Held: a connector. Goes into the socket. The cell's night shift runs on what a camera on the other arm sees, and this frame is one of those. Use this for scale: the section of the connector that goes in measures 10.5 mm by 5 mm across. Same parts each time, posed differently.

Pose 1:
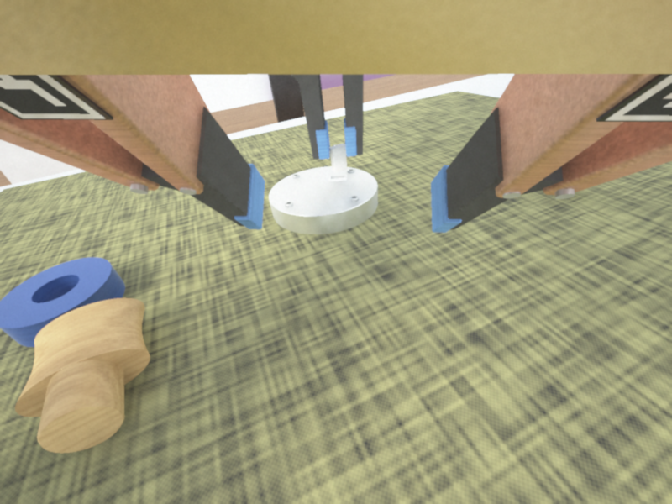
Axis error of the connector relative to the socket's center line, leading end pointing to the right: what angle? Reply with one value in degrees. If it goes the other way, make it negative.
0.0
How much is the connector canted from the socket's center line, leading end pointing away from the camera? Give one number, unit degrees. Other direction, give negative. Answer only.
-0.2
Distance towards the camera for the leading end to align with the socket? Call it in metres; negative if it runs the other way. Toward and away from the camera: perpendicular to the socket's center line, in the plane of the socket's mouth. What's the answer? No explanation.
0.0001
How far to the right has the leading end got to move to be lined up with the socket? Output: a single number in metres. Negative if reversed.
-0.0020
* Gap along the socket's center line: 0.0051 m

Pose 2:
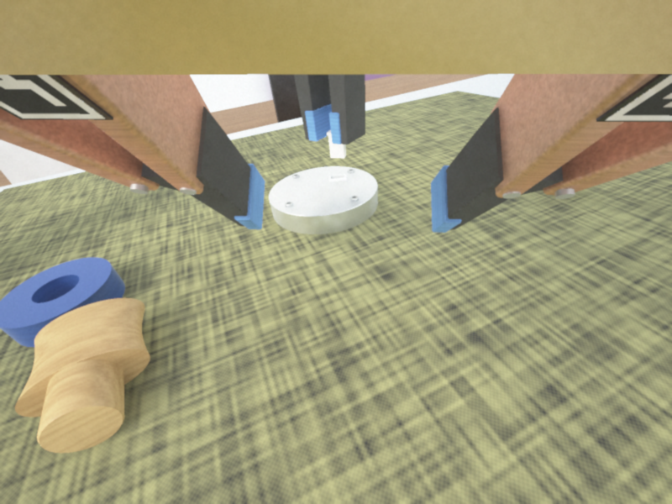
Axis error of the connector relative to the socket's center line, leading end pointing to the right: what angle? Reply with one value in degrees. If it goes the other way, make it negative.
-0.2
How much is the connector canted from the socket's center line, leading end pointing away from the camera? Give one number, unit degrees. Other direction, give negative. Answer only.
-0.4
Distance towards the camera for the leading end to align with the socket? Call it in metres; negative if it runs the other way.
-0.0010
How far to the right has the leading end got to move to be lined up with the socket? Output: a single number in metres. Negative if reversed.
-0.0020
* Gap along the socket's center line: 0.0155 m
